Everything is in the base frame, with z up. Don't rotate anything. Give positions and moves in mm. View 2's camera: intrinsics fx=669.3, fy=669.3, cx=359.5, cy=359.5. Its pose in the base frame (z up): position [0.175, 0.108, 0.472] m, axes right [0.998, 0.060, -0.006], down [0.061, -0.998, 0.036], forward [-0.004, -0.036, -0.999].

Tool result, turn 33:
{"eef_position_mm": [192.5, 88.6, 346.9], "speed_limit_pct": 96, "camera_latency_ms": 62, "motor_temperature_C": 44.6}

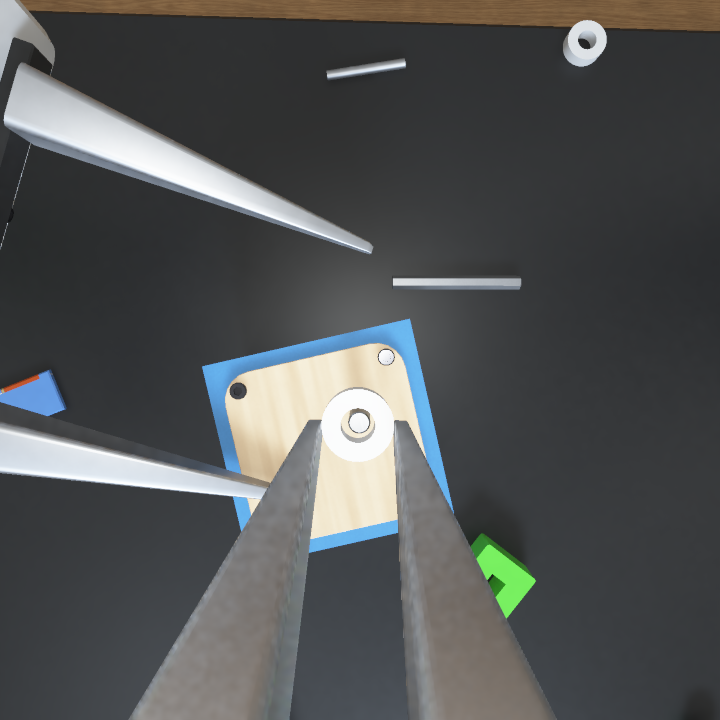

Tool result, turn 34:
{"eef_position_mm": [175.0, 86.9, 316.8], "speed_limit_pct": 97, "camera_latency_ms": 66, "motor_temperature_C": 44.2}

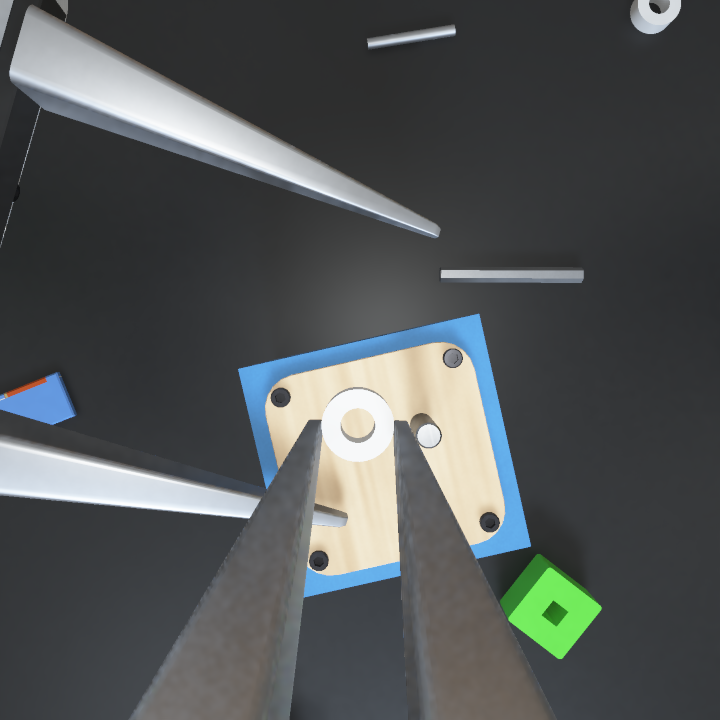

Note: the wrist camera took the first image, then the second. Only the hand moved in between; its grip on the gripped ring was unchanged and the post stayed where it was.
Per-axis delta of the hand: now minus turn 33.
[-17.5, -1.7, -30.1]
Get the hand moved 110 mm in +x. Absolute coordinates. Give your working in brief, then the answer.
Now at [175.0, 86.9, 316.8]
Move by [110.0, 0.0, 0.0]
x: 175.0 + 110.0 = 285.0
y: 86.9 + 0.0 = 86.9
z: 316.8 + 0.0 = 316.8
Final answer: [285.0, 86.9, 316.8]
